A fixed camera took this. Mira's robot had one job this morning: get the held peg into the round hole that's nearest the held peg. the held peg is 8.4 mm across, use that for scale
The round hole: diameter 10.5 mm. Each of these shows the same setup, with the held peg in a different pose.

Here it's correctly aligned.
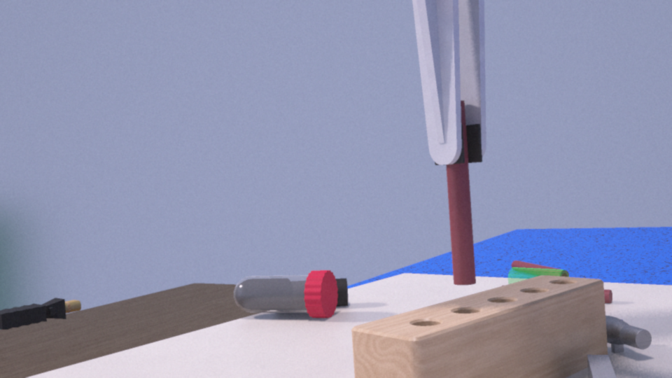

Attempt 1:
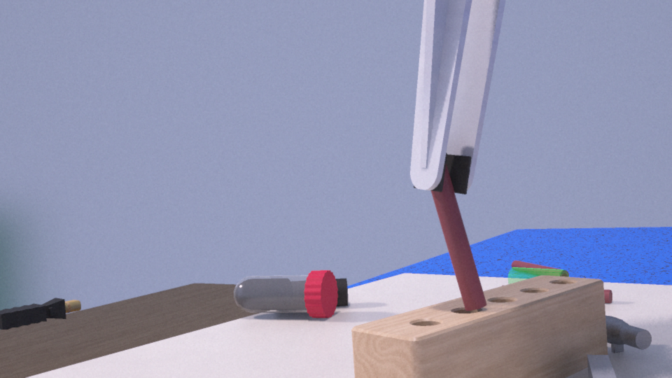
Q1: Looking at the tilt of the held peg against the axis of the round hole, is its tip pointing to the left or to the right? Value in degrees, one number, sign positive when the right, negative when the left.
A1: +12

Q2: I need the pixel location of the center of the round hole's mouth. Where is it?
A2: (466, 310)

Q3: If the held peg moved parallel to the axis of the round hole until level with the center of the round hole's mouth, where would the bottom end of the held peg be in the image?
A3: (476, 309)

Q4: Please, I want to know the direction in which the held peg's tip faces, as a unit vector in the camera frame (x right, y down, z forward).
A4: [0.28, 0.96, 0.00]

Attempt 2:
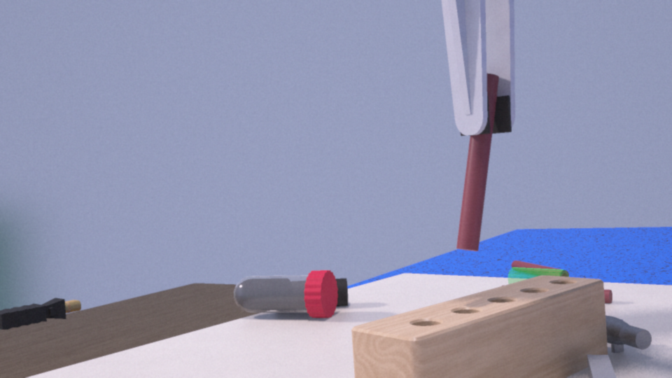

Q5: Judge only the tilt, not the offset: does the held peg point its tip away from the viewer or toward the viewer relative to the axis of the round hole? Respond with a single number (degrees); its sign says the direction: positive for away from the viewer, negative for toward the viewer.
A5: -10

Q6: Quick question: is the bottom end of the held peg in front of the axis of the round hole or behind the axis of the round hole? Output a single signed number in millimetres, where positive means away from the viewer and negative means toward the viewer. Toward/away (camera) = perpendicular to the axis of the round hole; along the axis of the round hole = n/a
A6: +3.9

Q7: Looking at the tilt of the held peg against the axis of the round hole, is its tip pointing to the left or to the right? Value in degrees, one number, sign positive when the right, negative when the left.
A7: -10

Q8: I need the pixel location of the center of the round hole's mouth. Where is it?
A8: (466, 310)

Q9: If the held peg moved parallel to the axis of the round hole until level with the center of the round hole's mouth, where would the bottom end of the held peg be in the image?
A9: (471, 308)

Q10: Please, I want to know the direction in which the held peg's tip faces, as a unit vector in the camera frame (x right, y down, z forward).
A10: [-0.14, 0.98, -0.11]

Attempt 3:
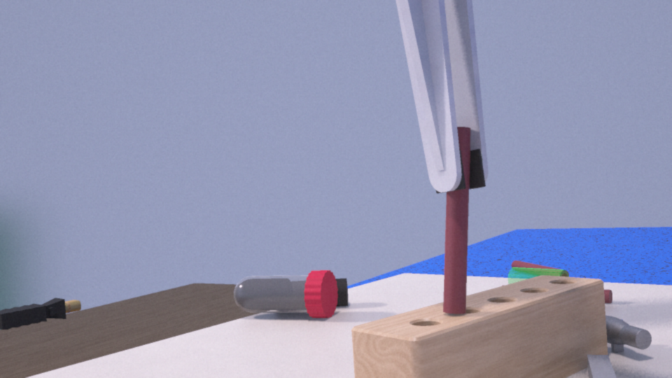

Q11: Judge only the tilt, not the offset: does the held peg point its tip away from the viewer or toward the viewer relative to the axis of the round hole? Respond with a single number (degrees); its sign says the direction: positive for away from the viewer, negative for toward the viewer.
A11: -6

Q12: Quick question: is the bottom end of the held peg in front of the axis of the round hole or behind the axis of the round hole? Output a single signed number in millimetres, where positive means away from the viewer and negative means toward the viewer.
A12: -6.7

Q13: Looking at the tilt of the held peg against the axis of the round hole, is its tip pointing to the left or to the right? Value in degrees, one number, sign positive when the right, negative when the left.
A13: -5

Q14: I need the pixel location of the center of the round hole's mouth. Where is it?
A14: (466, 310)

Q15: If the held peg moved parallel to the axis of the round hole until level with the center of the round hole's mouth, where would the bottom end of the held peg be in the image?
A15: (454, 314)

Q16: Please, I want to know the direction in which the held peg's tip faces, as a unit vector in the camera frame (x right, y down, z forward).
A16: [-0.04, 1.00, -0.06]

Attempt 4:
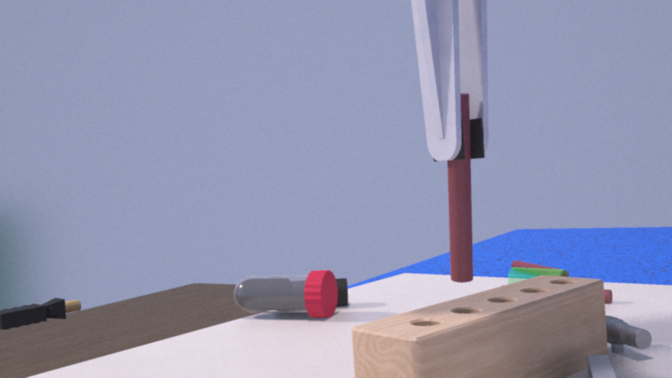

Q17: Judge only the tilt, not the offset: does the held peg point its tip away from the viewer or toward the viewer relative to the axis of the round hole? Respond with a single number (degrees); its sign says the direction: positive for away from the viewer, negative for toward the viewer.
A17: +10

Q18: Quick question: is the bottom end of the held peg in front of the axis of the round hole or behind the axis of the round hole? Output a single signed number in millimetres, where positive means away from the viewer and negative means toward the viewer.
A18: -2.7

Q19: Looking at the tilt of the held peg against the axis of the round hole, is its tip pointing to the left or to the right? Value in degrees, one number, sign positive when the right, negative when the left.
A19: -2

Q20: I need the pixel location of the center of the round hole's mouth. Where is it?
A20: (466, 310)

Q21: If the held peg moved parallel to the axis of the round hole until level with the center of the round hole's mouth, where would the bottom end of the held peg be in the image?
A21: (464, 311)

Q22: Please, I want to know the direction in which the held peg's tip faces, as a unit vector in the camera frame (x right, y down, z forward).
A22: [0.06, 0.98, 0.20]

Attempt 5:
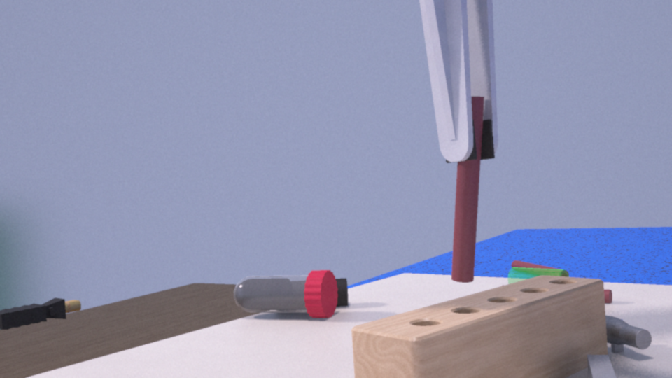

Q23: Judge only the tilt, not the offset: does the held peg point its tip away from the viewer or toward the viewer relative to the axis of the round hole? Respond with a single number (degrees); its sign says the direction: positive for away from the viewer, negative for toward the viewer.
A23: +7

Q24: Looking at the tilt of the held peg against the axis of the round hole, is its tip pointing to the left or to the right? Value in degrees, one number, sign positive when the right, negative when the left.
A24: -7

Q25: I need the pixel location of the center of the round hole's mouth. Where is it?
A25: (466, 310)

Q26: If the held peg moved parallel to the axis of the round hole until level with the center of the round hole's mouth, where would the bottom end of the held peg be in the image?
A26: (464, 310)

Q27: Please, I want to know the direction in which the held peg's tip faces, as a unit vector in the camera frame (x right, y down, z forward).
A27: [-0.03, 0.99, 0.15]

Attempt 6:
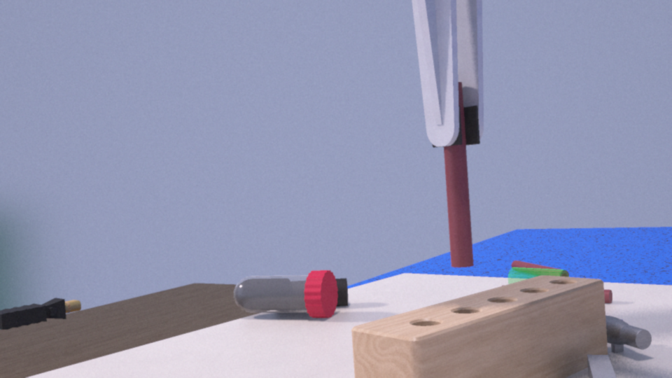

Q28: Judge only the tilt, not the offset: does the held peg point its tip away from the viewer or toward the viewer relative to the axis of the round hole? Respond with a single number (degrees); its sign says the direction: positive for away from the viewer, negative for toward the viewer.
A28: 0

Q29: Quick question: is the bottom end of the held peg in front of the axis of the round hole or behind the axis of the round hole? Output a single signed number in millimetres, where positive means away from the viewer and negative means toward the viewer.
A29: -0.9

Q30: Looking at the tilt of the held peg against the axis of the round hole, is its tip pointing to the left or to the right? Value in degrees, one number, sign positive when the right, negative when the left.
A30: 0

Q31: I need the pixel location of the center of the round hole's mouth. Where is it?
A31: (466, 310)

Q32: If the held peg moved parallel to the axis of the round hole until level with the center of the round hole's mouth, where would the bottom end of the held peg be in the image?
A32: (465, 310)

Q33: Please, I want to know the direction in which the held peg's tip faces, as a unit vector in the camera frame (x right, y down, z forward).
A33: [0.07, 1.00, 0.02]
